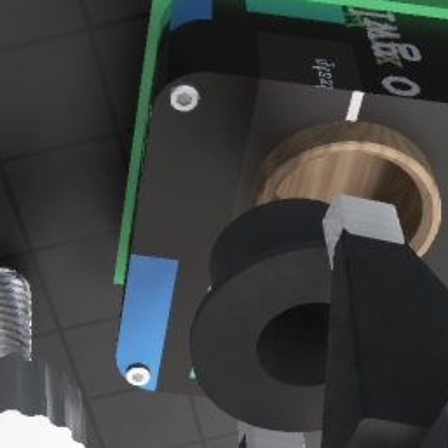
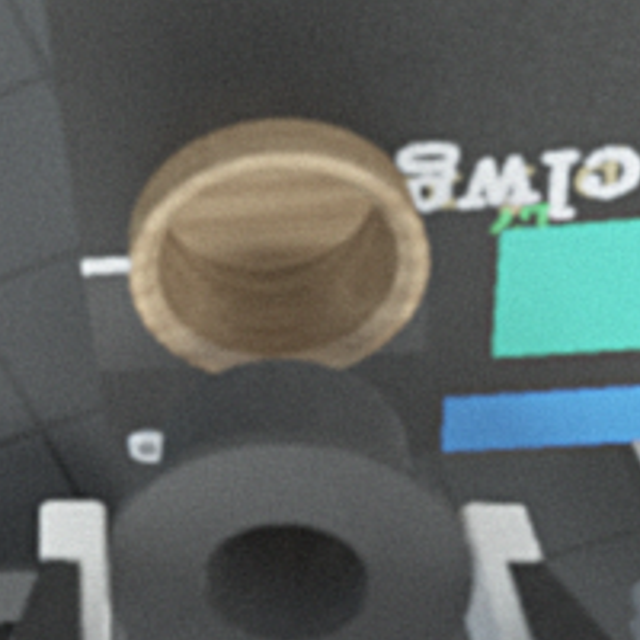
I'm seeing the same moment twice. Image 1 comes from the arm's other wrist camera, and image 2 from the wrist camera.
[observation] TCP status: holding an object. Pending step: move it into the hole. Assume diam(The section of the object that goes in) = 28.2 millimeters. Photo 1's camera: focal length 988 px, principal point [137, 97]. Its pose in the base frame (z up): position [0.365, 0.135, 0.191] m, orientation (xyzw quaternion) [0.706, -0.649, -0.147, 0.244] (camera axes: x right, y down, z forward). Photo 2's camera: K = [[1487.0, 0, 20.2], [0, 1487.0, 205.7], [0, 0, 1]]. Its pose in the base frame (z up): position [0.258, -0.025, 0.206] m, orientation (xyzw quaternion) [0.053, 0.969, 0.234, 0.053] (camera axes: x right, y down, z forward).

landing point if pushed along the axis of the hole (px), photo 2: [270, 354]
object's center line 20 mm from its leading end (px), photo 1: [311, 344]
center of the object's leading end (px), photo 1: [288, 264]
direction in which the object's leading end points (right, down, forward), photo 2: [0.13, -0.53, 0.84]
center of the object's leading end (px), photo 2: [281, 454]
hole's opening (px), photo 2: [277, 276]
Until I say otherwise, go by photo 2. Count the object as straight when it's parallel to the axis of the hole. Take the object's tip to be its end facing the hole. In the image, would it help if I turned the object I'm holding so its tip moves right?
No
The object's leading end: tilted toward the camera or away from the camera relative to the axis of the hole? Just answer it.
away
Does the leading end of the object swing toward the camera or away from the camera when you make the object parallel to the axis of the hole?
toward
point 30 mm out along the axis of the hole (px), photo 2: [301, 462]
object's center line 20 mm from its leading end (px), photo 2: [285, 582]
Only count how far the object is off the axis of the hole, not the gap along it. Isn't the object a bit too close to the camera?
No
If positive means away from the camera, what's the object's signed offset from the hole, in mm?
+12.5 mm
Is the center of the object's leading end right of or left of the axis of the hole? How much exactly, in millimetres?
left, 2.0 mm
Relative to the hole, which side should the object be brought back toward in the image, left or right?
Right
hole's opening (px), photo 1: [346, 219]
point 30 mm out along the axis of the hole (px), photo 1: [368, 334]
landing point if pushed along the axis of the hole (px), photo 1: [282, 205]
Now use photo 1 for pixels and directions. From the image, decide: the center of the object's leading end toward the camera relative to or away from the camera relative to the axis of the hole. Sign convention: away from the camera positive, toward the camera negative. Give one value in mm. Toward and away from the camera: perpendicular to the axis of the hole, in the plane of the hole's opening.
-5.3
